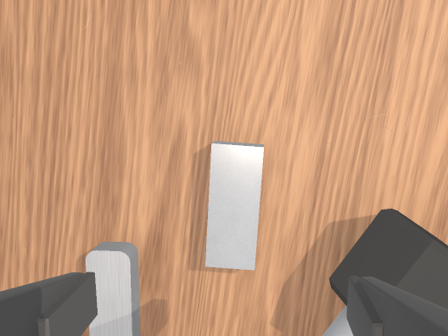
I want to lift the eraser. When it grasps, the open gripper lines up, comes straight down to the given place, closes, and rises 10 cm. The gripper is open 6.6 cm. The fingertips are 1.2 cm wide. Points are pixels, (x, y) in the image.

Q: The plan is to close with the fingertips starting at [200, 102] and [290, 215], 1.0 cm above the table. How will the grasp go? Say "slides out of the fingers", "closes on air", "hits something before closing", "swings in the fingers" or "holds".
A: slides out of the fingers
